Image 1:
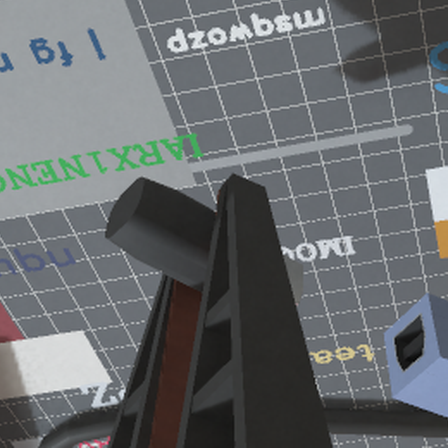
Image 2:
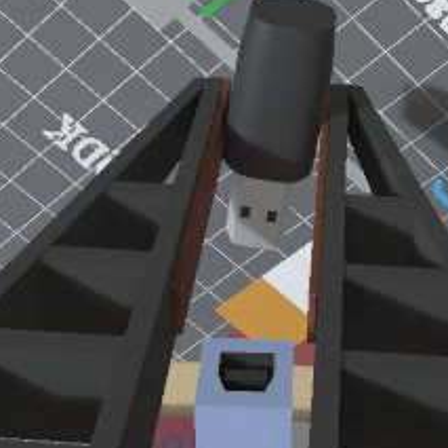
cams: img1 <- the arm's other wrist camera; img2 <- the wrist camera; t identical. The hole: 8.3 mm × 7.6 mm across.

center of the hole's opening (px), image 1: [410, 344]
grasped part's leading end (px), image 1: [289, 294]
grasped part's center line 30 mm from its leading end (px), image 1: [143, 217]
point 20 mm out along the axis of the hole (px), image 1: [319, 309]
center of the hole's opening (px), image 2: [246, 371]
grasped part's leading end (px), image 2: [255, 231]
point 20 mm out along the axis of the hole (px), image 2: [245, 268]
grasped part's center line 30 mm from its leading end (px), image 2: [289, 38]
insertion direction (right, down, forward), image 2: [-0.02, 0.88, 0.48]
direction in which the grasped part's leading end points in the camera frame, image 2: [-0.16, 0.87, 0.47]
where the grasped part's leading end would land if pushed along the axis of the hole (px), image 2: [254, 373]
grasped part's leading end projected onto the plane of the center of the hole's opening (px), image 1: [414, 342]
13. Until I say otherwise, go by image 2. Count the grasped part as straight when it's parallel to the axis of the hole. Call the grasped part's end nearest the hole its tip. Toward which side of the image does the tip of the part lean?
Left
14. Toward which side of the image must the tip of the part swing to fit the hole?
Right
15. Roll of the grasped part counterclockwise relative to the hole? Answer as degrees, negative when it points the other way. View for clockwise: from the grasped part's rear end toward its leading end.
-3
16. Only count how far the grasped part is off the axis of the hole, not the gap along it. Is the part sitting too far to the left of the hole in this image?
No
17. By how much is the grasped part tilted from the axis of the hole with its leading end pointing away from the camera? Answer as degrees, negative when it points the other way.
0
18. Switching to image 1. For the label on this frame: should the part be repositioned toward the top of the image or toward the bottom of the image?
Bottom
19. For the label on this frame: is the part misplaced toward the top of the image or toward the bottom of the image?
Top
